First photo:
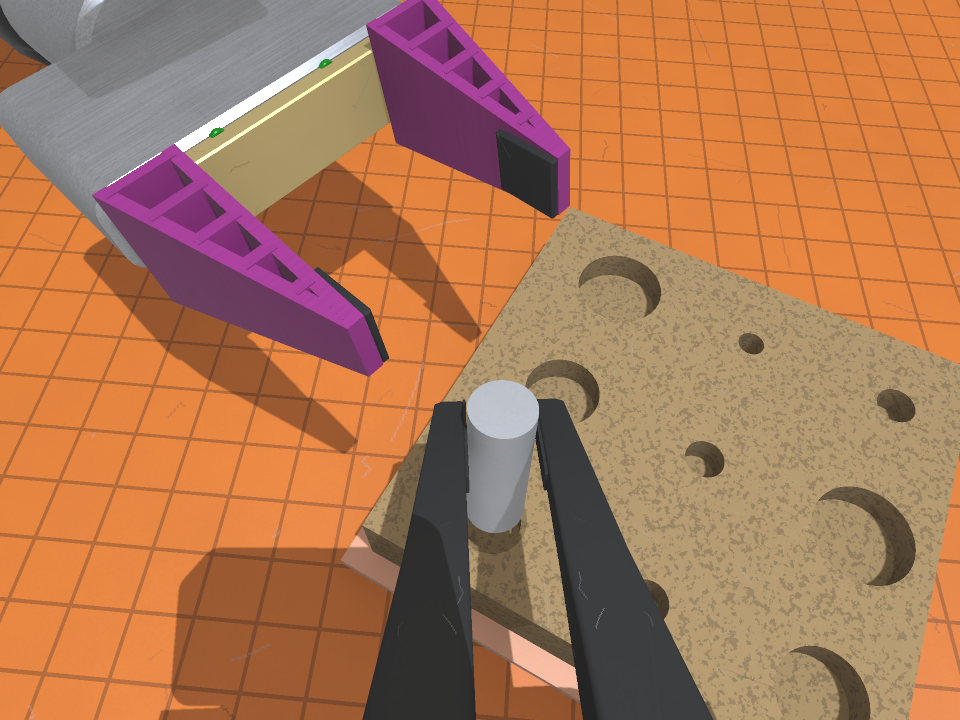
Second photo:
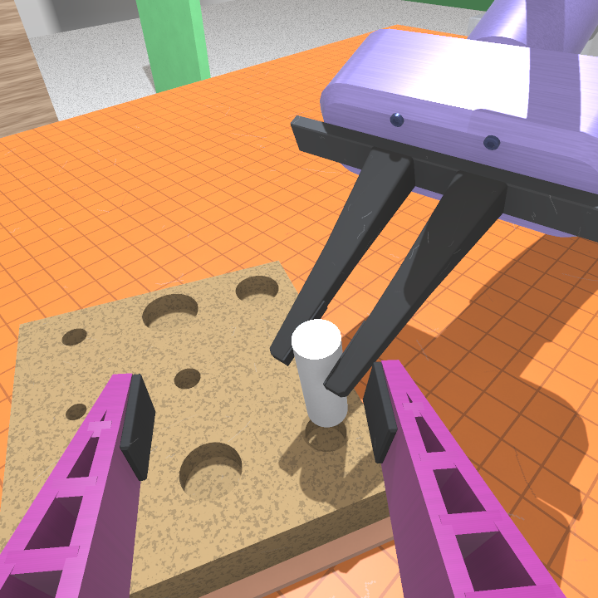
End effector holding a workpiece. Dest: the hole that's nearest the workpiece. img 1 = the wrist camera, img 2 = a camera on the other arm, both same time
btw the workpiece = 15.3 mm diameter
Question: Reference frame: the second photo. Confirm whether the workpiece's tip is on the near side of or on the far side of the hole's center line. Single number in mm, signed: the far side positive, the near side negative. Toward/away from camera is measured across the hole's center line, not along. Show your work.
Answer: The second photo: tip at (327, 408), hole at (325, 429)
The first photo: tip at (494, 505), hole at (492, 518)
Let g be the gap along the axis, d the offset away from the second photo's camera, and s the offset to the right in the second photo
s ≈ 0.3 mm
In the second photo it looks 7.5 mm out along the axis: 0.54 g + 0.84 d = 7.5
In the first photo it looks 3.3 mm out along the axis: 0.31 g - 0.69 d - 0.65 s = 3.3
Solving: g = 12.8 mm, d = 0.7 mm
So: +0.7
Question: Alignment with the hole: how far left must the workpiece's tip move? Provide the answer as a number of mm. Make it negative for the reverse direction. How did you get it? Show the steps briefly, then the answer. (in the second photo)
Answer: Tip at (327, 408), hole at (325, 429)
Gap along the axis ≈ 12.8 mm
Pushed straight in, it lands at (326, 427)
Its miss has a component of 0.8 px right
Scale that way ≈ 2.56 px/mm
Offset = 0.8 / 2.56 = 0.3 mm
So: +0.3
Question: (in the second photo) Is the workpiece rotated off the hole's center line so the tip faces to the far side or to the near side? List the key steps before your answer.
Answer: Tip at (327, 408)
30 mm back along its center line: (320, 363)
If it were straight, that would be at (328, 354)
The difference has a component of 7.9 px to the near side
At about 2.31 px/mm, that's 7.9 / 2.31 = 3.4 mm
Its upper end leans asin(3.4 / 30) = 7° that way, so its tip points to the far side
So: Far side
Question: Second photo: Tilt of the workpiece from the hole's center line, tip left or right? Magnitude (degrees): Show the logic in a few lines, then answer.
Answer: Tip at (327, 408)
30 mm back along its center line: (320, 363)
If it were straight, that would be at (328, 354)
The difference has a component of 8.4 px left
At about 3.05 px/mm, that's 8.4 / 3.05 = 2.8 mm
Its upper end leans asin(2.8 / 30) = 5° that way, so its tip points right
So: Right, 5°
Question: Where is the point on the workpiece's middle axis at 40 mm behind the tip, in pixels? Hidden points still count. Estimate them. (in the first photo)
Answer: (502, 417)
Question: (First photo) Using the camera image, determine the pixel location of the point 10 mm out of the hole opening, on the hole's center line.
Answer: (493, 506)
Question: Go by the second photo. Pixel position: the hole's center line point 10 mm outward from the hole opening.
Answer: (326, 414)
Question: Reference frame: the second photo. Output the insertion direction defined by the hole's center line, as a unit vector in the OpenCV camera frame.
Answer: [0.02, 0.75, 0.67]
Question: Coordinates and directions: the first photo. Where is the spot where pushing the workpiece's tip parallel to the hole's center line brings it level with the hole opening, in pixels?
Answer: (492, 521)
